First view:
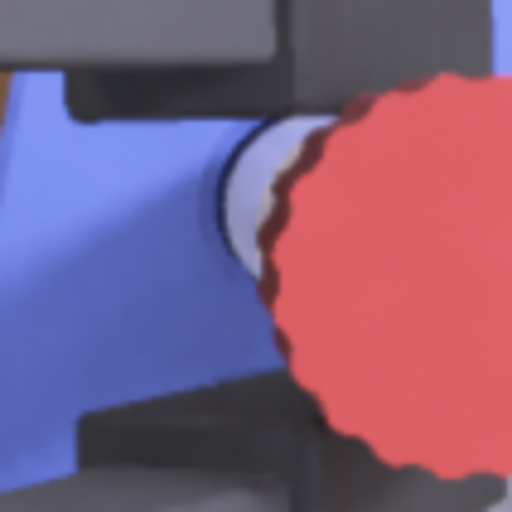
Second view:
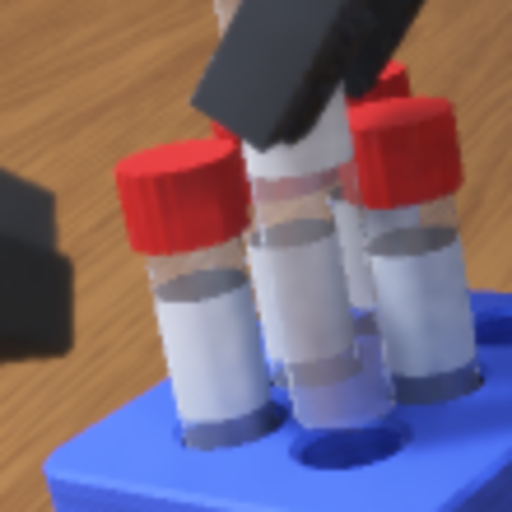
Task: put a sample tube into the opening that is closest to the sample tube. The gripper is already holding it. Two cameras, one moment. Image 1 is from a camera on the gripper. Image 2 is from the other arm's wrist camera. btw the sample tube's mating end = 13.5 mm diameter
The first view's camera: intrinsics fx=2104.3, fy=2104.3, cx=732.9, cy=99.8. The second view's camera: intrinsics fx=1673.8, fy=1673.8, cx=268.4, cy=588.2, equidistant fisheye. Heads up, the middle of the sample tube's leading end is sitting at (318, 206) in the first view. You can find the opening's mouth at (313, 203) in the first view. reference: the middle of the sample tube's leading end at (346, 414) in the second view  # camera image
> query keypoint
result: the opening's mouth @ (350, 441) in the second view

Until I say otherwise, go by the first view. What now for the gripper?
It's lined up and straight, so push it straight in.
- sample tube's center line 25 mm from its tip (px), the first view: (355, 222)
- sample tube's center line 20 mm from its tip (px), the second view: (321, 274)
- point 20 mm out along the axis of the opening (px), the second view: (326, 304)
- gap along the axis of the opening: 4 mm
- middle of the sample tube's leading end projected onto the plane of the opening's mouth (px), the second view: (350, 441)
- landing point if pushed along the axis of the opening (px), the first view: (313, 204)

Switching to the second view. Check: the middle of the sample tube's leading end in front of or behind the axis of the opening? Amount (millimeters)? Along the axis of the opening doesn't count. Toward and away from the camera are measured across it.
0 mm
